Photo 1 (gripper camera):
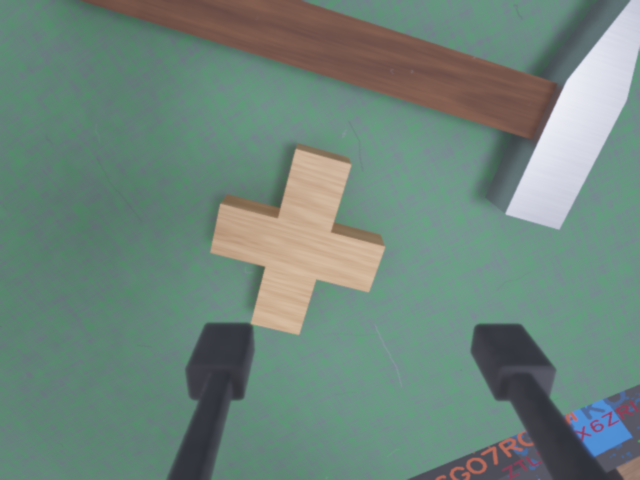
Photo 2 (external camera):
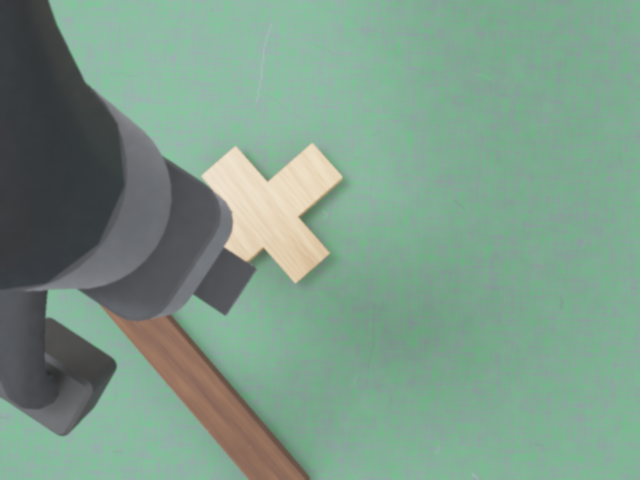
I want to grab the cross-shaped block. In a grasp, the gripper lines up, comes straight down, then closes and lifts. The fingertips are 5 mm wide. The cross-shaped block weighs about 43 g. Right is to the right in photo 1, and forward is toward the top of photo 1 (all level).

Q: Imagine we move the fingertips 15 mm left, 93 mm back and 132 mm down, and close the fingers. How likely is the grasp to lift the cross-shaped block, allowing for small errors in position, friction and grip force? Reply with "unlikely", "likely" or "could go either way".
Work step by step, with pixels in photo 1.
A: Open fingertips: (268, 342) and (351, 343)
Their height above the table: 9 mm
Way in: clear.
Between the pads: nothing. They close 8 mm to the side of it.
Answer: unlikely

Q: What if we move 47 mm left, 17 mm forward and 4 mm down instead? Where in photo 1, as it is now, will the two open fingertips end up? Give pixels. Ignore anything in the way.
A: (33, 262) and (256, 263)

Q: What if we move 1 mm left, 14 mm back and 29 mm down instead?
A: (266, 322) and (429, 323)

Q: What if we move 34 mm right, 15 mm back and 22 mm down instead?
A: (390, 337) and (560, 337)

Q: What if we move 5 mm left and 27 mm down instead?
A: (251, 281) and (423, 282)

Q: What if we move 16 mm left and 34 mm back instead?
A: (198, 454) and (390, 455)

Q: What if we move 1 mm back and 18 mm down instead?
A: (263, 300) and (449, 301)
